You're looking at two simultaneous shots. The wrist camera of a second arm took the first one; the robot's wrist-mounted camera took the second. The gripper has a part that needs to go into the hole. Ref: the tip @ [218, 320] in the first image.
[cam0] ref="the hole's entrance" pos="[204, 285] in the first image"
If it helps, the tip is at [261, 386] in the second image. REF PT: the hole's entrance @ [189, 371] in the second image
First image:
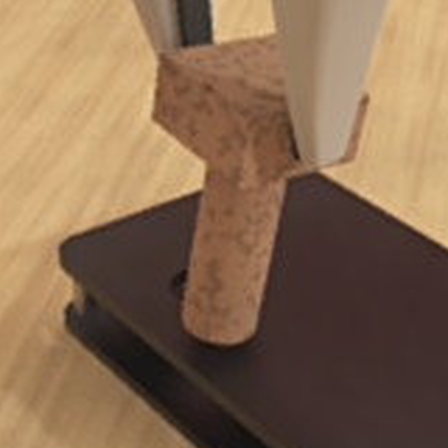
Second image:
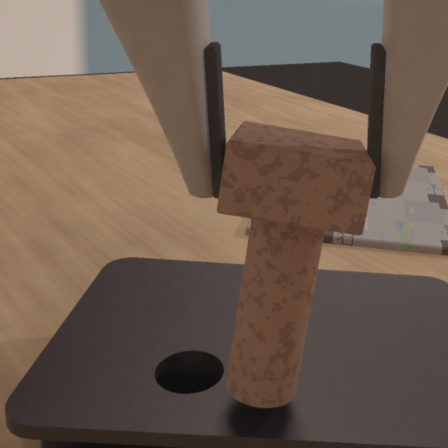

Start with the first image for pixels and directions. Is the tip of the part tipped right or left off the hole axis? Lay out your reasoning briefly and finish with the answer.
Tip at [218, 320]
50 mm back along its center line: [264, 77]
If it were straight, that would be at [220, 73]
The difference has a component of 43.7 px right
At about 6.09 px/mm, that's 43.7 / 6.09 = 7.2 mm
Its rear end leans asin(7.2 / 50) = 8° that way, so its tip points left
Answer: Left
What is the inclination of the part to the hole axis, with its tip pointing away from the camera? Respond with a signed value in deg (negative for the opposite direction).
+1
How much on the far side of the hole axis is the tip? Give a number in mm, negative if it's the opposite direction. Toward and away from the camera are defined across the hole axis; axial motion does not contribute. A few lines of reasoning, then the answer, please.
The first image: tip at [218, 320], hole at [204, 285]
The second image: tip at [261, 386], hole at [189, 371]
Let g be the gap along the axis, d the offset away from the first image's camera, and s the offset to the right in the first image
s ≈ 2.8 mm
In the first image it looks -6.7 mm out along the axis: 0.83 g + 0.55 d = -6.7
In the second image it looks 14.1 mm across the axis (right is positive): -0.68 d + 0.73 s = 14.1
Solving: g = 3.7 mm, d = -17.7 mm
Answer: -17.7
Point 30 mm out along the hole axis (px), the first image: [204, 152]
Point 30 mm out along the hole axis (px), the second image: [191, 244]
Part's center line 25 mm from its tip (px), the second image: [280, 270]
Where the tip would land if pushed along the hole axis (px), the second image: [260, 401]
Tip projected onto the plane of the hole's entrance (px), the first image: [218, 336]
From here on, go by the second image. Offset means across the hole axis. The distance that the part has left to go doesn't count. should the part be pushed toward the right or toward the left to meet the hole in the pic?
toward the left
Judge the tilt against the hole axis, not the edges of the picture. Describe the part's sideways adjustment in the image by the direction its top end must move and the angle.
Left, 6°
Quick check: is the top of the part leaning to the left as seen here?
No.
